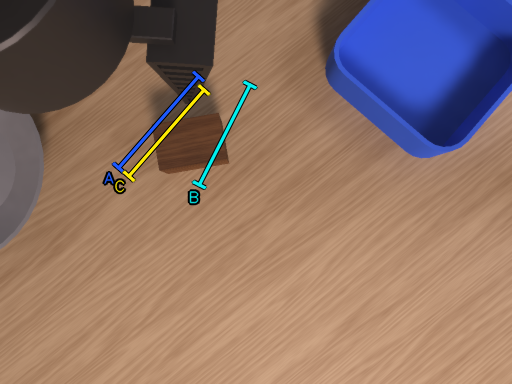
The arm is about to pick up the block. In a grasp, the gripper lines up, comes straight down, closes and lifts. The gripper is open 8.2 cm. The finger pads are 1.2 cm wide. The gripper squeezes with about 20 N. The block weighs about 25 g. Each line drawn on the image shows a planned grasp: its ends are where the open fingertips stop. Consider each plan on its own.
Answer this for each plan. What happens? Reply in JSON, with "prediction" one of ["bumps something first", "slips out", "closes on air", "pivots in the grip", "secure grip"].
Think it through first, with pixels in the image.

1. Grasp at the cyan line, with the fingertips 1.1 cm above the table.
Open fingertips: (199, 184) and (250, 84)
Way in: clear.
The fingers overlap it by 1.7 cm from their tips.
They meet a corner or a slope.
That's too steep for friction to hold.
Answer: {"prediction": "slips out"}

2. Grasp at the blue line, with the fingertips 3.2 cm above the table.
Open fingertips: (118, 167) and (198, 76)
Way in: clear.
Between the pads: nothing. They close 0.4 cm short of it.
Answer: {"prediction": "closes on air"}
